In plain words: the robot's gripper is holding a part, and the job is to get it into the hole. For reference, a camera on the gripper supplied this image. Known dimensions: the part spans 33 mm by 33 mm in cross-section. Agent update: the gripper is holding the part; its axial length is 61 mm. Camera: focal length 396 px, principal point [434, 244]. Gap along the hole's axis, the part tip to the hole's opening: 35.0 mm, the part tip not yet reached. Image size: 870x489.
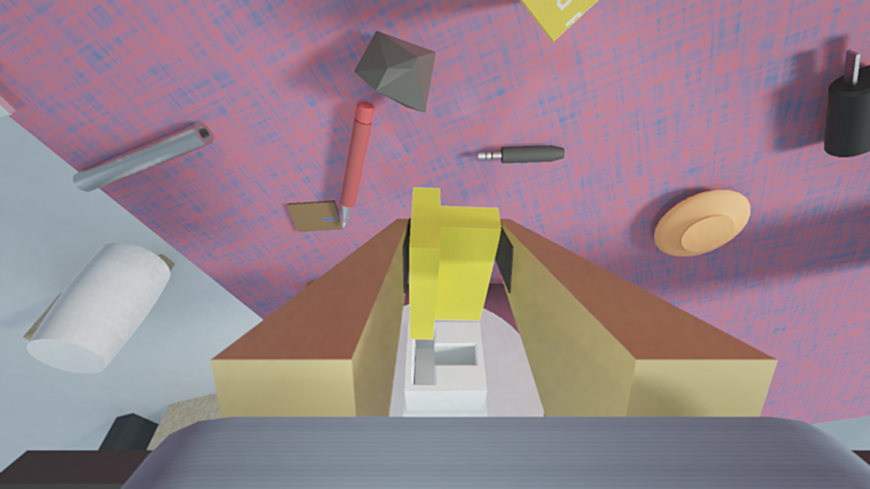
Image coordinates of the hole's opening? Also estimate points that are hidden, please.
[444, 354]

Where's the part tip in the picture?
[445, 309]

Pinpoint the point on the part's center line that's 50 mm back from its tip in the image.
[453, 237]

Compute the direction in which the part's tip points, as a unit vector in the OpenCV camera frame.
[-0.05, 0.69, 0.72]

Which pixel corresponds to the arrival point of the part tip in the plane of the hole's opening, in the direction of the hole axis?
[443, 348]

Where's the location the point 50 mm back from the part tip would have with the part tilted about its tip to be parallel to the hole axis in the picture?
[447, 233]

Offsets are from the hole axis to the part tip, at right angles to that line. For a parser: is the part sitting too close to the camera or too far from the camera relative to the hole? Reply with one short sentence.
It is too far from the camera.

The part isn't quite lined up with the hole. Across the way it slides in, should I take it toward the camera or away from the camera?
toward

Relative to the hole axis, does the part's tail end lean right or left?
right

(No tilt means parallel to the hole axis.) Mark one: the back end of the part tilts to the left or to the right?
right

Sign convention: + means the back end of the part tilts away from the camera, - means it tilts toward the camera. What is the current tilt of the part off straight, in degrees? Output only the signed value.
-3

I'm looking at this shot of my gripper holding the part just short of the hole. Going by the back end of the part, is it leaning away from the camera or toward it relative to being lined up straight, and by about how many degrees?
Toward the camera, 3°
